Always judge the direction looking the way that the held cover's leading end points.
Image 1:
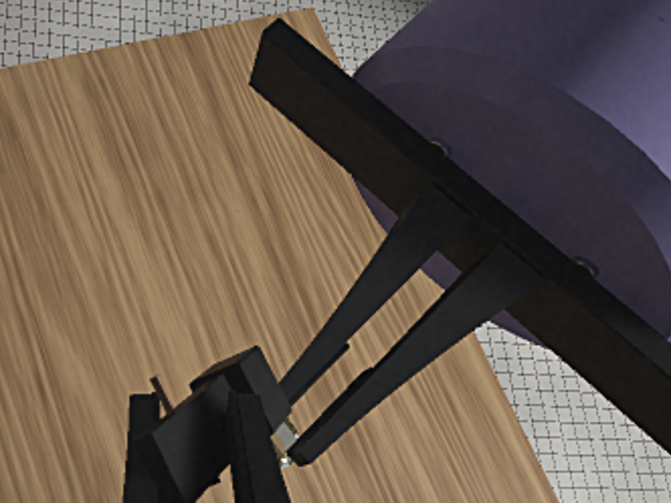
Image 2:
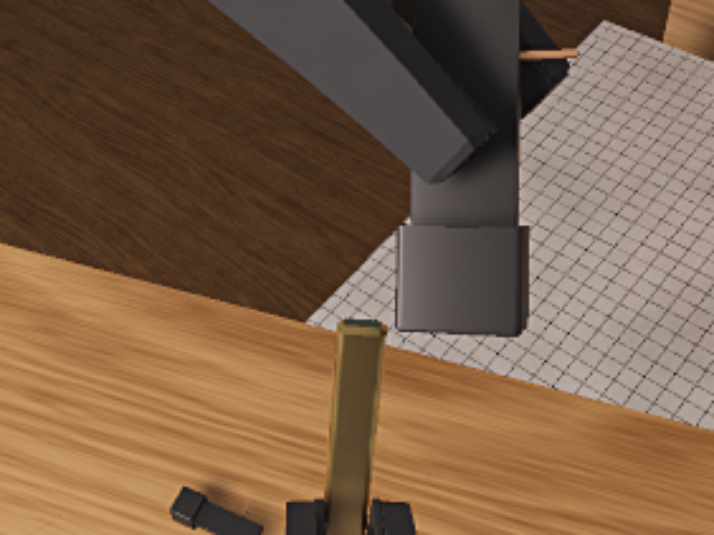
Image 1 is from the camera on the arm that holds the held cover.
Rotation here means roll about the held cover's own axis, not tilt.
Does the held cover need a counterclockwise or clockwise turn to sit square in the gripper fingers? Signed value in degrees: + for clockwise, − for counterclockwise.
30

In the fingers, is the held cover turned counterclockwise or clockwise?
counterclockwise
